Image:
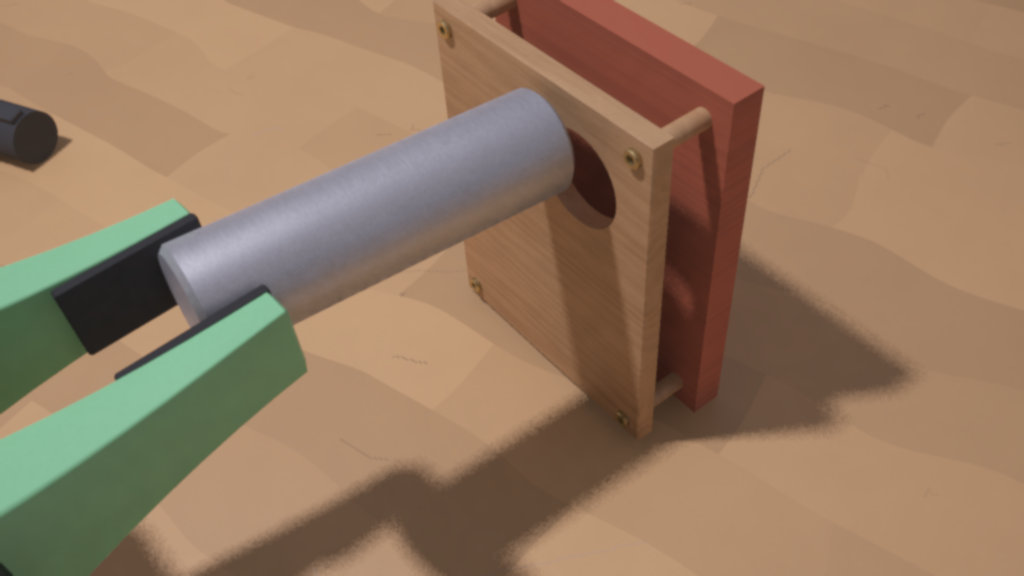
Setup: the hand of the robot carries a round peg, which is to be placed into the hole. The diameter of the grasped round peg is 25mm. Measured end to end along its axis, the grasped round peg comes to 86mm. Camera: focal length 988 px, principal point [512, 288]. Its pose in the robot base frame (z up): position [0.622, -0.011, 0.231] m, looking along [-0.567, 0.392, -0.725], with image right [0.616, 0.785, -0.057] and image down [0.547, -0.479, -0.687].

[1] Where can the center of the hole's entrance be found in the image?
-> [578, 178]

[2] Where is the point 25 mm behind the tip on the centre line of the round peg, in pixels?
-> [450, 182]

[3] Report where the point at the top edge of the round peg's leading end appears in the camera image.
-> [522, 94]

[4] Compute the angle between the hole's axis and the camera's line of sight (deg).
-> 60

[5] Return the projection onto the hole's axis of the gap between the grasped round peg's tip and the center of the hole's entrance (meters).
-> 0.0046

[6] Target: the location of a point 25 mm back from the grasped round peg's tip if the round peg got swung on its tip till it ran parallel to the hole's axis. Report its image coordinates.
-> [454, 187]

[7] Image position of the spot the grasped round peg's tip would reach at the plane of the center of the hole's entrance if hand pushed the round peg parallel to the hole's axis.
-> [559, 130]

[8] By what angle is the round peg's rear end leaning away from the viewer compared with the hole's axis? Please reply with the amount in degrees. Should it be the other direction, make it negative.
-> 1

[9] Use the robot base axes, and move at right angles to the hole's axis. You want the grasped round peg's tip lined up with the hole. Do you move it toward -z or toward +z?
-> -z

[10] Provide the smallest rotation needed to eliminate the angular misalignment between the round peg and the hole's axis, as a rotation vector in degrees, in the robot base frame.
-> [2, 0, 3]

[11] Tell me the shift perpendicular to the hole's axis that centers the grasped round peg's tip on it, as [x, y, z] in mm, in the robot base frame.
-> [6.2, 0.0, -10.4]

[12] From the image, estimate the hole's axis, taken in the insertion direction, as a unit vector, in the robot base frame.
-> [0.00, 1.00, 0.00]

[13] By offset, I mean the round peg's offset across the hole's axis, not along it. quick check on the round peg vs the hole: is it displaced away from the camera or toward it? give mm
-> toward the camera, 3.3 mm

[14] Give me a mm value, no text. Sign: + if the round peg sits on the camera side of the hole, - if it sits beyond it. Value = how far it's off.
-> 3.3

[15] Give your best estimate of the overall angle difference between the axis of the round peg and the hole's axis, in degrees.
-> 3
